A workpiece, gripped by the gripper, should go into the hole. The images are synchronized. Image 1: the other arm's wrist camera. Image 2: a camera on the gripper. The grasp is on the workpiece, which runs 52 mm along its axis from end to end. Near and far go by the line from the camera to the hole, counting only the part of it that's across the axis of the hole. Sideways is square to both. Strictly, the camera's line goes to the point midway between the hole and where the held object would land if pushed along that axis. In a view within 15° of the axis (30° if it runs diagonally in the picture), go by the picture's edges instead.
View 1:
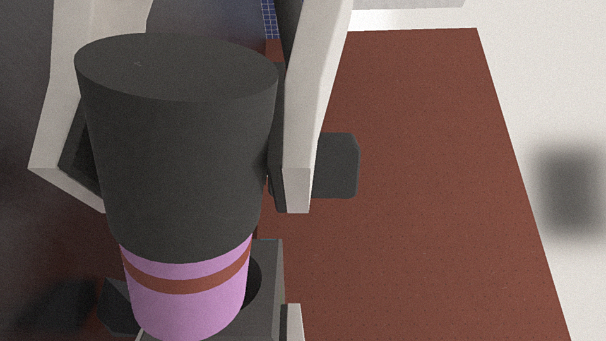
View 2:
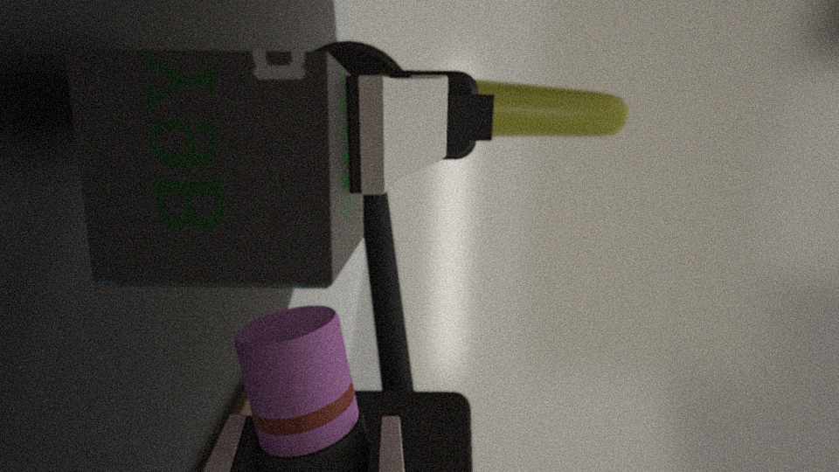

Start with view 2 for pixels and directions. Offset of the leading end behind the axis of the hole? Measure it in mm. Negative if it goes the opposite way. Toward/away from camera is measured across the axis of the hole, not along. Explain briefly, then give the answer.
View 2: leading end at (286, 323), hole at (256, 260)
View 1: leading end at (191, 293), hole at (220, 280)
Let g be the gap along the axis, d the offset away from view 2's camera, and s the offset to the right in view 2
s ≈ 5.3 mm
In view 2 it looks 14.7 mm out along the axis: 0.97 g - 0.23 d + 0.01 s = 14.7
In view 1 it looks -6.7 mm across the axis (right is positive): -0.63 d + 0.78 s = -6.7
Solving: g = 19.2 mm, d = 17.2 mm
Final answer: +17.2
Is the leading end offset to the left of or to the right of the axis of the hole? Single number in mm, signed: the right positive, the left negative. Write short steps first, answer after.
Leading end at (286, 323), hole at (256, 260)
Gap along the axis ≈ 19.1 mm
Pushed straight in, it lands at (283, 241)
Its miss has a component of 27.5 px to the right
Scale that way ≈ 5.21 px/mm
Offset = 27.5 / 5.21 = 5.3 mm
Final answer: +5.3
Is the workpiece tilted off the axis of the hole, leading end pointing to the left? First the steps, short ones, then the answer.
Leading end at (286, 323)
30 mm back along its center line: (313, 440)
If it were straight, that would be at (292, 442)
The difference has a component of 21.4 px to the right
At about 4.35 px/mm, that's 21.4 / 4.35 = 4.9 mm
Its tail end leans asin(4.9 / 30) = 9° that way, so its leading end points to the left
Final answer: Yes
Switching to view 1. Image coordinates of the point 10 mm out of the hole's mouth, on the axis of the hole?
(215, 257)
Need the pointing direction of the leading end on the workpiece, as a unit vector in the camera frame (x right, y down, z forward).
[-0.17, 0.81, 0.56]
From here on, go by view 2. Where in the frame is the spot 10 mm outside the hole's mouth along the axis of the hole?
(259, 312)
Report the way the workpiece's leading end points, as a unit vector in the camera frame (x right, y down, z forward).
[-0.16, -0.97, -0.19]
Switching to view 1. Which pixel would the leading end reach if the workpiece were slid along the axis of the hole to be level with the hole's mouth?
(205, 340)
